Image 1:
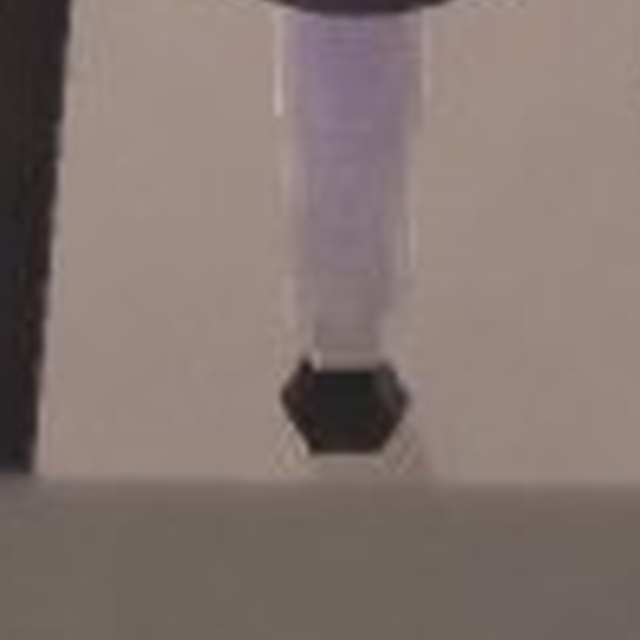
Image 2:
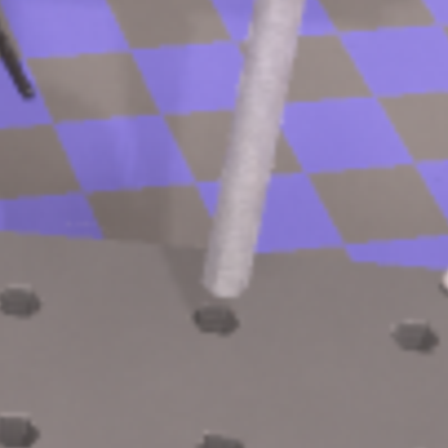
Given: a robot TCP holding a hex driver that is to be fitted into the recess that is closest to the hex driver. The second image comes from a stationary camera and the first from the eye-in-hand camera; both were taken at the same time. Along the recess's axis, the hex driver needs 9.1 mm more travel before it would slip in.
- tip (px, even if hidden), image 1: (345,319)
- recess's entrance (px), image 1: (344,401)
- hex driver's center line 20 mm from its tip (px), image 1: (347,207)
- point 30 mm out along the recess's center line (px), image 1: (348,243)
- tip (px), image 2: (224,285)
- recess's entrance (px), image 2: (215,318)
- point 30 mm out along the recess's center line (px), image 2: (243,174)
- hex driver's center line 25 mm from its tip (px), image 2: (248,163)
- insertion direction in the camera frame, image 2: [-0.02, 0.75, 0.66]
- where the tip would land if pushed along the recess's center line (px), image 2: (216,328)
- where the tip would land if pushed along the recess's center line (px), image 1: (344,363)
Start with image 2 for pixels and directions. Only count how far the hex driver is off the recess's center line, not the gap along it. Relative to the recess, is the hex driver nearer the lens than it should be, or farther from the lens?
Nearer
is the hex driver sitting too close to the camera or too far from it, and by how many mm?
too close to the camera, 2.4 mm
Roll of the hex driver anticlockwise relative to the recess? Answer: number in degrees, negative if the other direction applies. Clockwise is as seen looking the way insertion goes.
0
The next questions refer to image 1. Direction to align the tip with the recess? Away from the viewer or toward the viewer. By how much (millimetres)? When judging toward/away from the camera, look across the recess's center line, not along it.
toward, 2.5 mm
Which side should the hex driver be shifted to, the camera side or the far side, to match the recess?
The camera side, 2.5 mm.
